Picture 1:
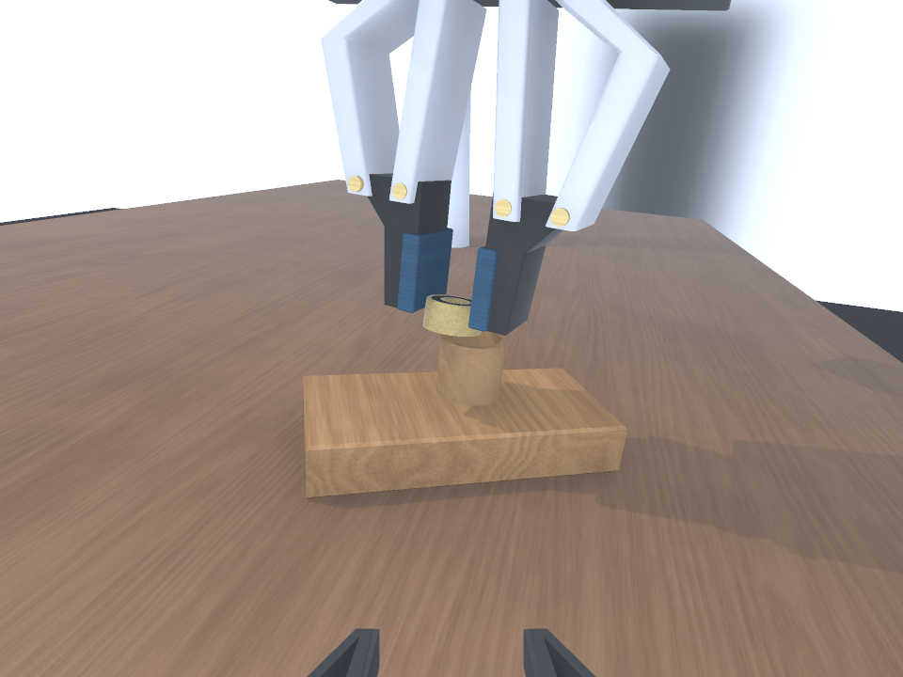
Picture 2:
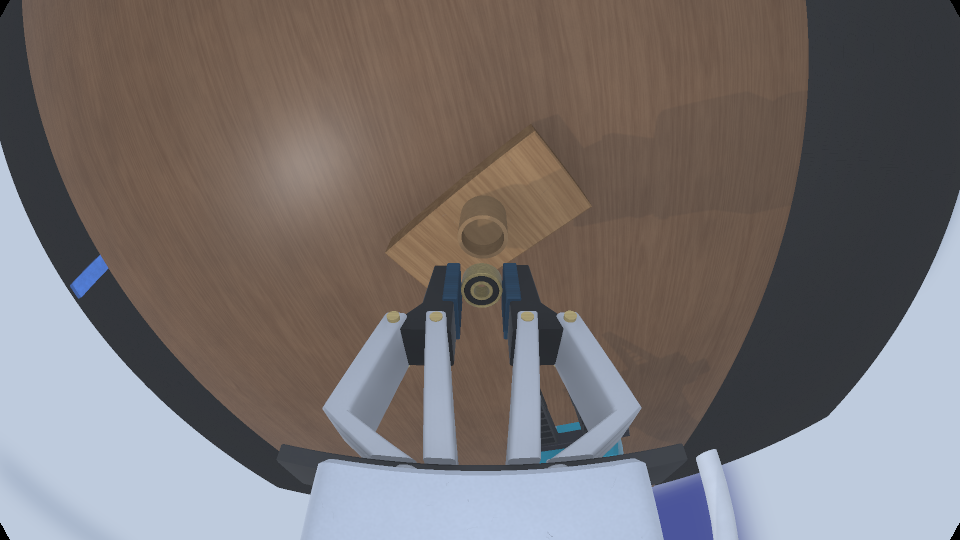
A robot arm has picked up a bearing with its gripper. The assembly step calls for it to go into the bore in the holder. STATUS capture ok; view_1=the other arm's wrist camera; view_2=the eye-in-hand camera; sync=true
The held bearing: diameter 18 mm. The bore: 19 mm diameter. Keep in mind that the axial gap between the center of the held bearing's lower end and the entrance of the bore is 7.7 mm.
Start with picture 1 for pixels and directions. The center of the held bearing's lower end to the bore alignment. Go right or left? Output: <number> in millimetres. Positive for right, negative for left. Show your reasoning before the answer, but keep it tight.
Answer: Leading end at [451, 328], bore at [473, 336]
Gap along the axis ≈ 7.7 mm
Pushed straight in, it lands at [449, 352]
Its miss has a component of 22.2 px left
Scale that way ≈ 3.06 px/mm
Offset = 22.2 / 3.06 = 7.3 mm
Answer: 7.3
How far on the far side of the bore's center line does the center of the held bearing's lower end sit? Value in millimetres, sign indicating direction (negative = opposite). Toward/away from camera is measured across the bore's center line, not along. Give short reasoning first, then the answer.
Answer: Picture 1: leading end at [451, 328], bore at [473, 336]
Picture 2: leading end at [481, 280], bore at [482, 237]
Let g be the gap along the axis, d the offset away from picture 1's camera, and s the offset to the right in picture 1
s ≈ -7.2 mm
In picture 1 it looks 1.6 mm out along the axis: 0.94 g + 0.34 d + 0.01 s = 1.6
In picture 2 it looks 19.4 mm out along the axis: 0.52 g - 0.78 d - 0.35 s = 19.4
Solving: g = 7.7 mm, d = -16.5 mm
Answer: -16.5
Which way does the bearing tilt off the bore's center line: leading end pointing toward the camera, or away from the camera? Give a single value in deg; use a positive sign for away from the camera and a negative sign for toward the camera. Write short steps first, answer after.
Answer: Leading end at [451, 328]
10 mm back along its center line: [456, 297]
If it were straight, that would be at [454, 297]
The difference has a component of 1.1 px away from the camera
At about 0.92 px/mm, that's 1.1 / 0.92 = 1.2 mm
Its rear end leans asin(1.2 / 10) = 7° that way, so its leading end points toward the camera
Answer: -7
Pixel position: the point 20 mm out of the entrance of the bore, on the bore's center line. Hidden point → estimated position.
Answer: [479, 279]
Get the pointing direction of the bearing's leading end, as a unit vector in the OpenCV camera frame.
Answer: [-0.14, 0.96, 0.23]
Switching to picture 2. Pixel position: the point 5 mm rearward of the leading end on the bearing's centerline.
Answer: [481, 286]
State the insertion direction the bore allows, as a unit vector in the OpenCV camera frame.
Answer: [0.02, -0.60, 0.80]
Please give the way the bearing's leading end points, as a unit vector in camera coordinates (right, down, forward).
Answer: [0.02, -0.49, 0.87]
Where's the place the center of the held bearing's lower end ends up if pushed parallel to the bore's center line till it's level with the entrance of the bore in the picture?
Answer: [482, 270]
